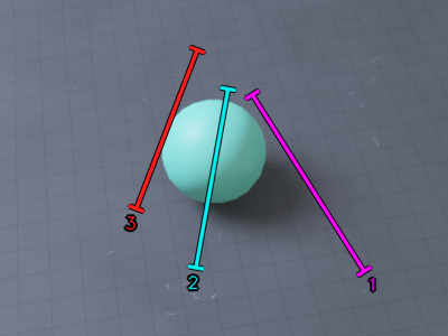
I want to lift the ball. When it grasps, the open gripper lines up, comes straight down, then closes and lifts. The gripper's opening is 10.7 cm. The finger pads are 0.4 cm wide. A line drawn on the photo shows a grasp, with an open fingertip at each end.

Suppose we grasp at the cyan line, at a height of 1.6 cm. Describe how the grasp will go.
It's held firmly, and lifts cleanly.
